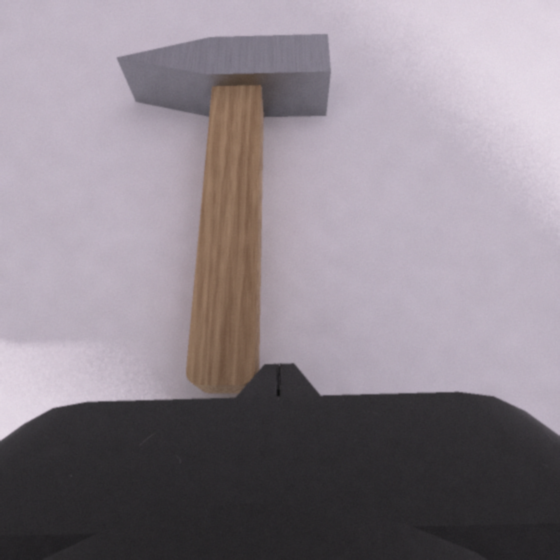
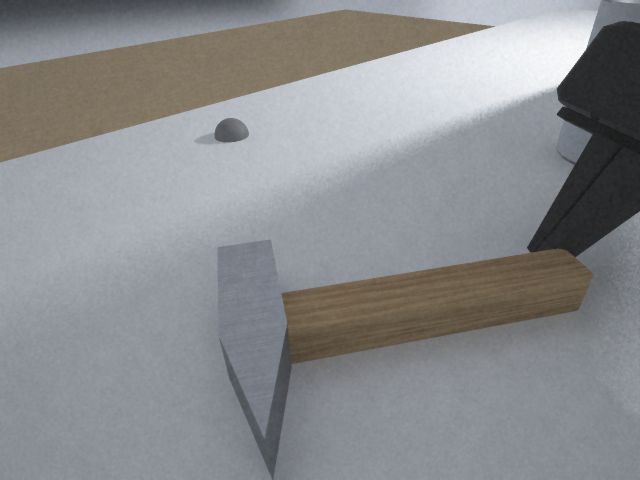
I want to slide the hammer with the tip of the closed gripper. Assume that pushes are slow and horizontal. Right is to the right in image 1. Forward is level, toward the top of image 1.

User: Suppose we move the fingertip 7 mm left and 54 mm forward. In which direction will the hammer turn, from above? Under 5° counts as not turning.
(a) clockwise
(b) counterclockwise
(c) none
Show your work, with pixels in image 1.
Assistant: The push goes from (280, 384) to (265, 263).
In image 1, it goes mostly up.
The center of mass is at (245, 88). Projected to the push's height, it's at (246, 99).
The push's line passes through the center of mass.
Pushing up, through the center of mass, slides it with almost no turn.
Answer: c
